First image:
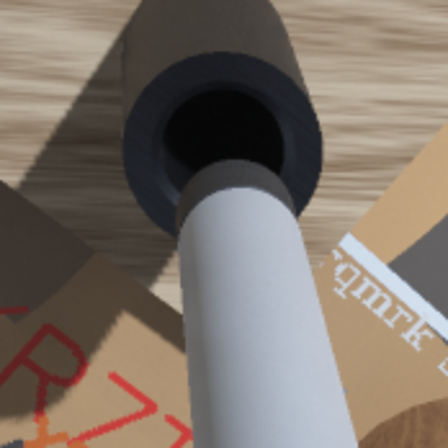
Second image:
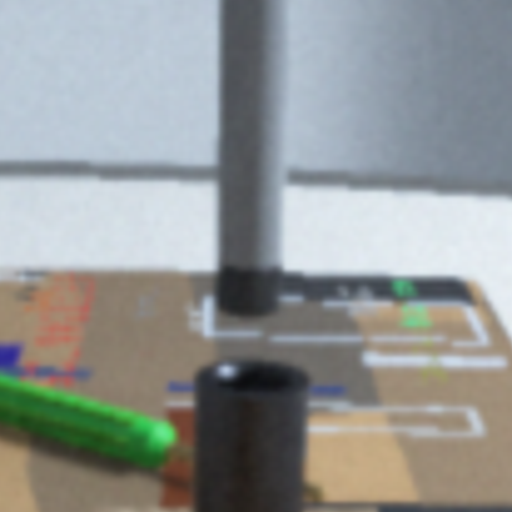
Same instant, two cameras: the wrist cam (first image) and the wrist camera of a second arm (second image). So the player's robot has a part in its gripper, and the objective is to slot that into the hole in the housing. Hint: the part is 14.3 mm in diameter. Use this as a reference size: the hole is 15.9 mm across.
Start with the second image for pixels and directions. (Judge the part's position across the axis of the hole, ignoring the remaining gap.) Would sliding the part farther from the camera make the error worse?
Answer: No
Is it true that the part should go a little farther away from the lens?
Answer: Yes
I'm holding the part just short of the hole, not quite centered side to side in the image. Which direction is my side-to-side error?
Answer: Leftward.
